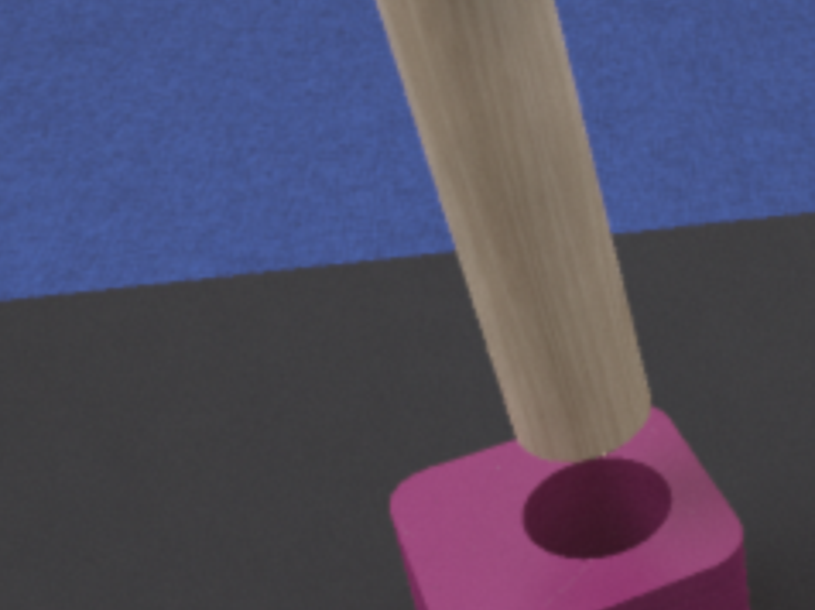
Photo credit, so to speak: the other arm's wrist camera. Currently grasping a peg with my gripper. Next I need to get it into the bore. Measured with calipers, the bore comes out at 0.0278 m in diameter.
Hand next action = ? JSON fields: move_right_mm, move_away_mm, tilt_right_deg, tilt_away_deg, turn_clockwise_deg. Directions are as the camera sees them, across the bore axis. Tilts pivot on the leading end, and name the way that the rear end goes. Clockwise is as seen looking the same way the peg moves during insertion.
{"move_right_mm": -0.3, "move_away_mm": 0.0, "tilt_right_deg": 5, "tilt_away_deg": 2, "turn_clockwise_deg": 0}
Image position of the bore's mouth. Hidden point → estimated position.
[597, 506]
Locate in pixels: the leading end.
[585, 422]
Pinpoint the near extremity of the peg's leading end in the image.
[591, 459]
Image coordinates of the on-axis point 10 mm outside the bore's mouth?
[591, 465]
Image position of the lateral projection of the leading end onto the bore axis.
[584, 422]
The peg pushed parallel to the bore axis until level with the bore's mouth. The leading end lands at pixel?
[599, 505]
